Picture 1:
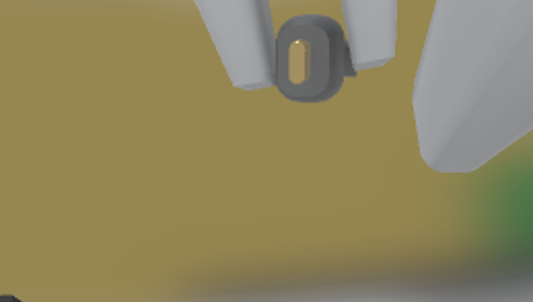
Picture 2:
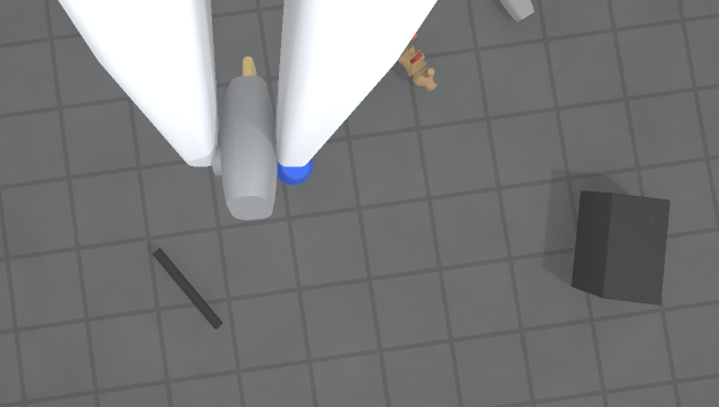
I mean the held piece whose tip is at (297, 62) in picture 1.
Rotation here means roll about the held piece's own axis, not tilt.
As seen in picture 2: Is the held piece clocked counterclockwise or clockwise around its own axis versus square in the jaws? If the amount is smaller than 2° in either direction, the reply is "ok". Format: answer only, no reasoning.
counterclockwise
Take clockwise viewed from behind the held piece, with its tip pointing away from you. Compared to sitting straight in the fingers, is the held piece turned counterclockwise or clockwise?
counterclockwise
